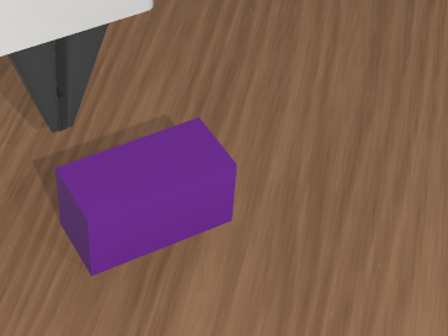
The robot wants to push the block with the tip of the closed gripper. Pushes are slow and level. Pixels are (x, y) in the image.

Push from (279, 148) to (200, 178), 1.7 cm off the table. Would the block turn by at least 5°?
No
